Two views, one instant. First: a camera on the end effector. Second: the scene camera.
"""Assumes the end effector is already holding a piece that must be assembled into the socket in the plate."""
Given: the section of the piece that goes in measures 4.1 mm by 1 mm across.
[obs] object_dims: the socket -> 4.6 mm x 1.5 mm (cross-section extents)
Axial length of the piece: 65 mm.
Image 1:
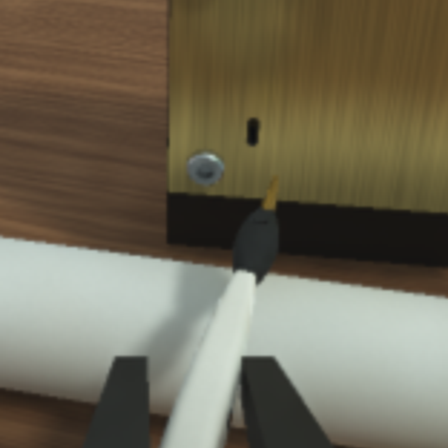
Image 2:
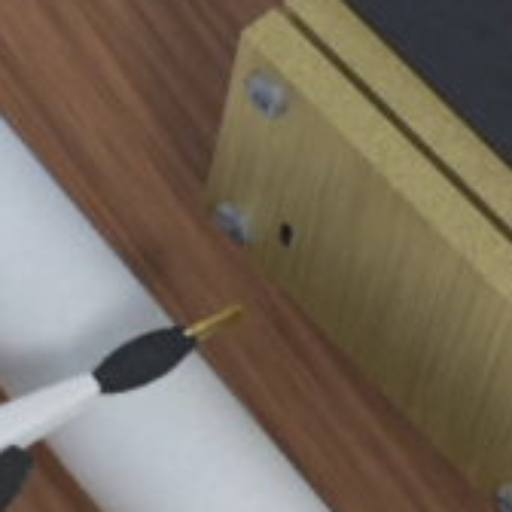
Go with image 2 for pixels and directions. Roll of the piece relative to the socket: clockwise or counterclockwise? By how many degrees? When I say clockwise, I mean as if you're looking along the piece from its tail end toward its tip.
Unclear from this view: somewhere between 15 degrees clockwise and 13 degrees counterclockwise. A closer look or another angle would help.
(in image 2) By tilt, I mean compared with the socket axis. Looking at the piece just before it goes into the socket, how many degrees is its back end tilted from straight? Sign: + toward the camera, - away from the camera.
-3°
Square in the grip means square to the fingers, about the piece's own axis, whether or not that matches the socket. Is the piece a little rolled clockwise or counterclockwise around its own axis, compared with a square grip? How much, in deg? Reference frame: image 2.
Unclear from this view: probably between 8 degrees clockwise and 20 degrees counterclockwise. A closer look or another angle would help.
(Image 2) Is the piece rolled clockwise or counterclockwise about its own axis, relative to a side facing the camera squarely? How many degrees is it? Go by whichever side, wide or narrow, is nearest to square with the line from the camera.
Can't tell exactly from this view: probably between 11 degrees clockwise and 28 degrees counterclockwise. A closer look or another angle would help.
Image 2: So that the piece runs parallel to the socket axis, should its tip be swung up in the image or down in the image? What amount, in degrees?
Up, 10 degrees
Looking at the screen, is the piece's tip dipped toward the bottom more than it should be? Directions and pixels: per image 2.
Yes
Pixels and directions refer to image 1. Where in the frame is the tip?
(274, 186)
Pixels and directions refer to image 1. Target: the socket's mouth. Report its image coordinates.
(252, 132)
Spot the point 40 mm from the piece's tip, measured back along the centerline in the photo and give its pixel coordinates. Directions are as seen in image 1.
(197, 430)
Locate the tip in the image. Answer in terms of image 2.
(239, 311)
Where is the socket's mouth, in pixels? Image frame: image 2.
(285, 234)
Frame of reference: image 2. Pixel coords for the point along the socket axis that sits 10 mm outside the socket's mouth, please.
(219, 285)
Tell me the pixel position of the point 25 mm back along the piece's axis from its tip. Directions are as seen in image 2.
(46, 409)
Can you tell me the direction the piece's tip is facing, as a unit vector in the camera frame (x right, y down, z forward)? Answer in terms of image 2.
[0.88, -0.42, 0.24]
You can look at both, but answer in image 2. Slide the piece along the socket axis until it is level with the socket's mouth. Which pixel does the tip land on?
(302, 262)
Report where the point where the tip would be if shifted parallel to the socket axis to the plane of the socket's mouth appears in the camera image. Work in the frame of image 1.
(274, 145)
